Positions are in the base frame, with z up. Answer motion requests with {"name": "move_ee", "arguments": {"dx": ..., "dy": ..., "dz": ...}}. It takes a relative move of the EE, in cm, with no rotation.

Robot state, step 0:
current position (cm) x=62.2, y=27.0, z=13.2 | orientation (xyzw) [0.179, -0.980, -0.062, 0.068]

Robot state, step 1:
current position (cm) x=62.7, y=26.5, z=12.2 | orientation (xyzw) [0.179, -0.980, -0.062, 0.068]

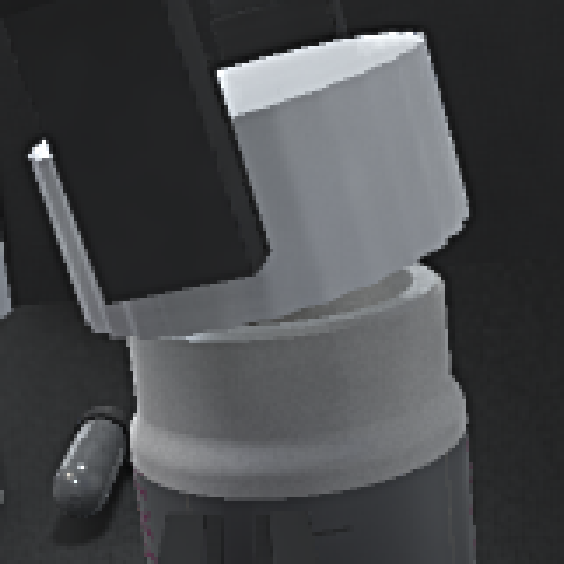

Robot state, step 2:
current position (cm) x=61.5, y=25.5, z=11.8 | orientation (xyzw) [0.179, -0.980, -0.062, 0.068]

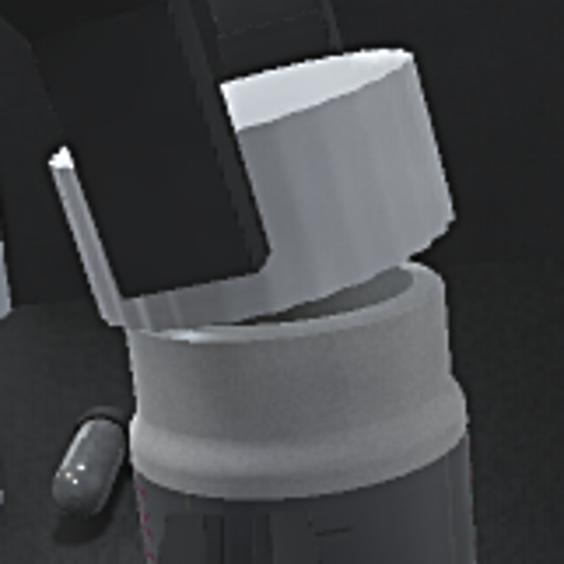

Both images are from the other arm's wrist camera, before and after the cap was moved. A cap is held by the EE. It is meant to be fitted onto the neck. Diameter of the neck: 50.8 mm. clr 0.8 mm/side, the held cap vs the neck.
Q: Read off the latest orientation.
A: [0.179, -0.980, -0.062, 0.068]
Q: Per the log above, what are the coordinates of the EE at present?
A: x=61.5, y=25.5, z=11.8
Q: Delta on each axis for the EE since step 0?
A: x=-0.7, y=-1.5, z=-1.4
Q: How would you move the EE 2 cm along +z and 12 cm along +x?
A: {"name": "move_ee", "arguments": {"dx": 12.0, "dy": 0.0, "dz": 2.0}}
